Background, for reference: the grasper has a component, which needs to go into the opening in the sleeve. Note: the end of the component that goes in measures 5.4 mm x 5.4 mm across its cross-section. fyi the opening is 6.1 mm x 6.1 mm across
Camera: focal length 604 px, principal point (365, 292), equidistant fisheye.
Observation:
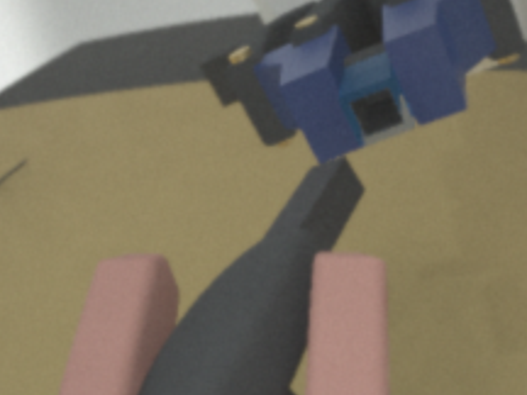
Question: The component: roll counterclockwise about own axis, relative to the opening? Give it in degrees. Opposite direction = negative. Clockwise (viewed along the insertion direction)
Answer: 5
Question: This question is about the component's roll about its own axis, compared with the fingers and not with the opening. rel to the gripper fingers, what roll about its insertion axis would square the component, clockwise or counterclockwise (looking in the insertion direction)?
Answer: clockwise
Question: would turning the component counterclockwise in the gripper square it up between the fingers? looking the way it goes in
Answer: no
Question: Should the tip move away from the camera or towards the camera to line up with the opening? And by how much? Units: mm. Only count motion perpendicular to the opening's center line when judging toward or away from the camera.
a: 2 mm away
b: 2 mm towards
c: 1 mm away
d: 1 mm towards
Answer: b
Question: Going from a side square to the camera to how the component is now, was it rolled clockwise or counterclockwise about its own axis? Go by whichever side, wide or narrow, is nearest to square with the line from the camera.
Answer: clockwise
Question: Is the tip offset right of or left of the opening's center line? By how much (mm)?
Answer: left, 5 mm
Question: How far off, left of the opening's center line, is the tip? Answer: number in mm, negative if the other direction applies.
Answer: 5
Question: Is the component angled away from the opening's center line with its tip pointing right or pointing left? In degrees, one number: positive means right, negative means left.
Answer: 18
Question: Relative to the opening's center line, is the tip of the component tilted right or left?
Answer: right
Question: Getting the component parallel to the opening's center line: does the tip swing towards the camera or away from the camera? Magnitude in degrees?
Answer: away, 10 degrees
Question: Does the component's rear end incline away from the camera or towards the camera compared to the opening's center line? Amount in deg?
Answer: away, 10 degrees
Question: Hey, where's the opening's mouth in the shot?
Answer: (377, 113)
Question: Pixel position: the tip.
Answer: (339, 177)
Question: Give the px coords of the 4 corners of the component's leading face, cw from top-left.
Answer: (312, 165), (345, 154), (366, 188), (332, 197)
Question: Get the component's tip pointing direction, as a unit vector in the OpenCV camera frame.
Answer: [0.32, -0.70, 0.64]
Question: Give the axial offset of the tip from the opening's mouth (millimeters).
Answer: 19 mm
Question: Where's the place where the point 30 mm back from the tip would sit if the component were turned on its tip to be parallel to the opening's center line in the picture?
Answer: (322, 339)
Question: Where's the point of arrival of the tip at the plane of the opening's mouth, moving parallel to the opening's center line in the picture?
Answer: (345, 121)
